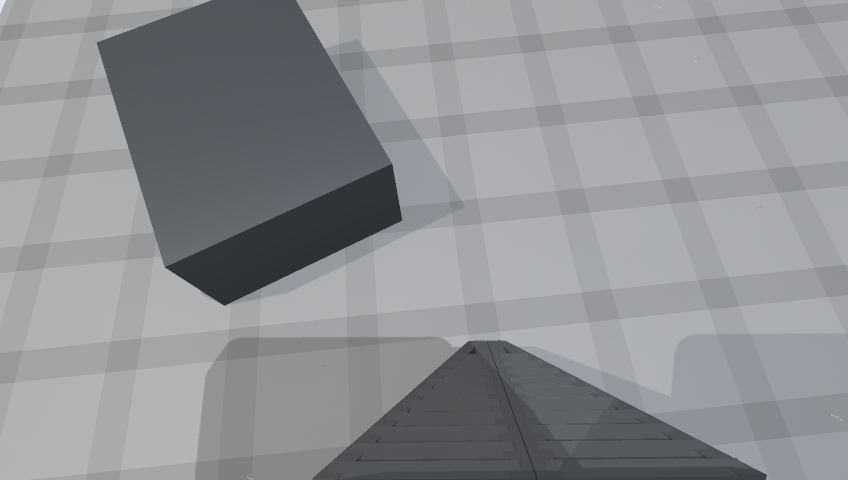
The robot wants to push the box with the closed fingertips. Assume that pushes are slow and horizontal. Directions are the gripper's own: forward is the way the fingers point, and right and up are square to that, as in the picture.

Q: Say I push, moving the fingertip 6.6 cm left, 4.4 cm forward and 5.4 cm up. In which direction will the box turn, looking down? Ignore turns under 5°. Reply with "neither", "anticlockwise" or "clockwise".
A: neither
